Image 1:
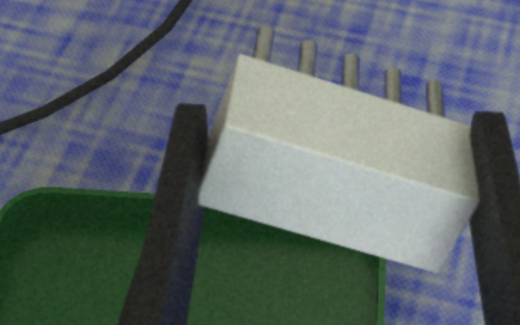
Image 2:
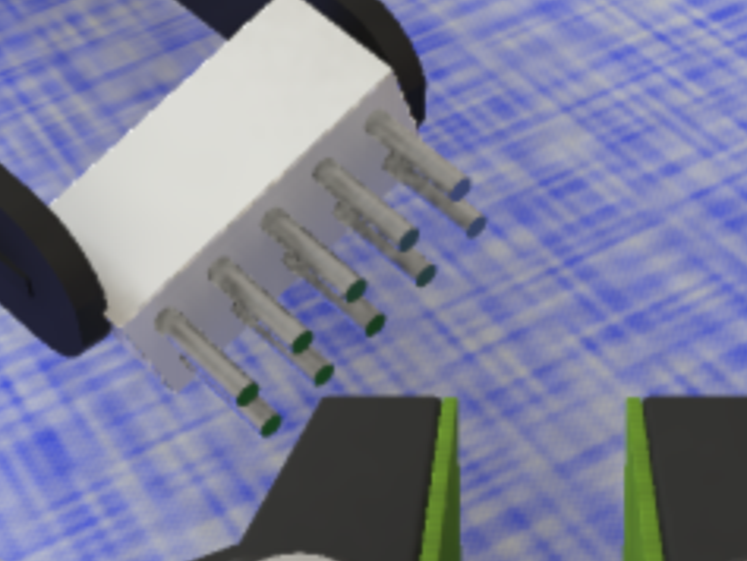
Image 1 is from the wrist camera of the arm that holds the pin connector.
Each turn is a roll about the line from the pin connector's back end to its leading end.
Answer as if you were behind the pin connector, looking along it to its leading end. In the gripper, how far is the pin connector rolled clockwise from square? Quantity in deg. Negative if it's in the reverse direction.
18
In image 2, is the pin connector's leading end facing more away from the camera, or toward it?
Toward
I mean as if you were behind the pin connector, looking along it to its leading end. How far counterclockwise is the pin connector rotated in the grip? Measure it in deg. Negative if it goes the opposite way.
-18
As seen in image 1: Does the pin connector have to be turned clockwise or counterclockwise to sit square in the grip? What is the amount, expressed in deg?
Counterclockwise, 18°
